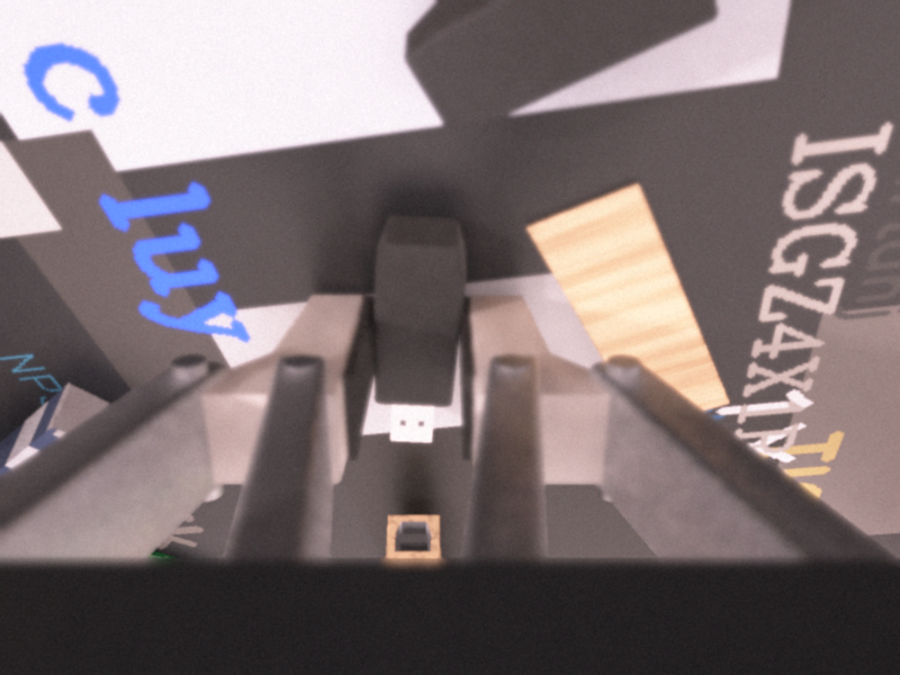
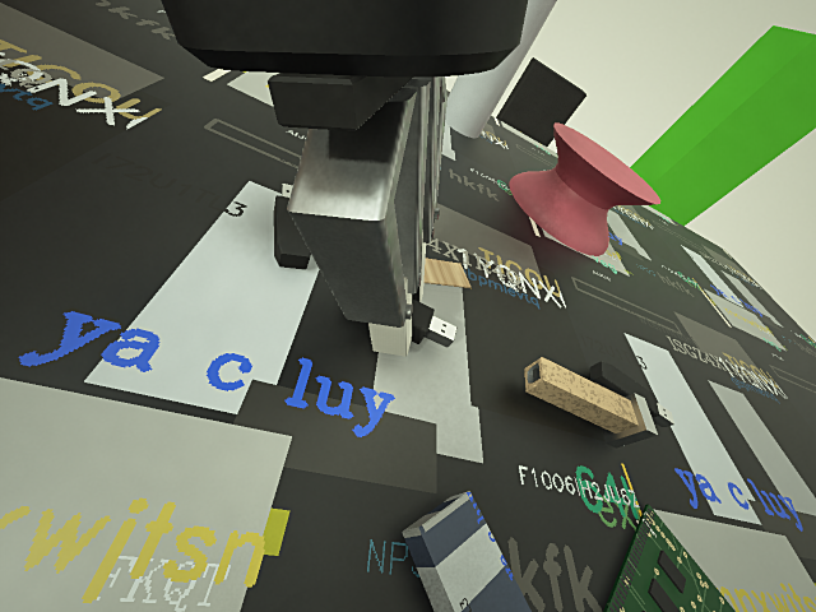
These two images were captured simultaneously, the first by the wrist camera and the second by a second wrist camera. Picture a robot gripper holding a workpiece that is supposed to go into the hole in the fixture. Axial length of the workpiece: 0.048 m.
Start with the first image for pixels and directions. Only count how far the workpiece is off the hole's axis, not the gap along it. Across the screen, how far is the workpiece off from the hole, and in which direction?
1.2 mm to the right
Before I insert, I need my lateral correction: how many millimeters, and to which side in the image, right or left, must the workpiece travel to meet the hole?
1.2 mm, left
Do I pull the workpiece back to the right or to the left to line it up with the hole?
left
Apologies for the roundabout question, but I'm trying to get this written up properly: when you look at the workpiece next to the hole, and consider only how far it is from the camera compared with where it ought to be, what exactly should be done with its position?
Move it closer to the camera
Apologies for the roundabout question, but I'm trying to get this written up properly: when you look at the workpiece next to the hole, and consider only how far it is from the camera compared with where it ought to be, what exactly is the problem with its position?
It's too far from the camera
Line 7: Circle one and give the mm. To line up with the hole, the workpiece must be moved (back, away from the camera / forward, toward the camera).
Forward, toward the camera, 2.9 mm
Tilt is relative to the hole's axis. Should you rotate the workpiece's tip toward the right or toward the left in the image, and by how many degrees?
Toward the right, 4.5°
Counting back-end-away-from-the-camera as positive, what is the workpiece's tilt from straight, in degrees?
4.6 degrees
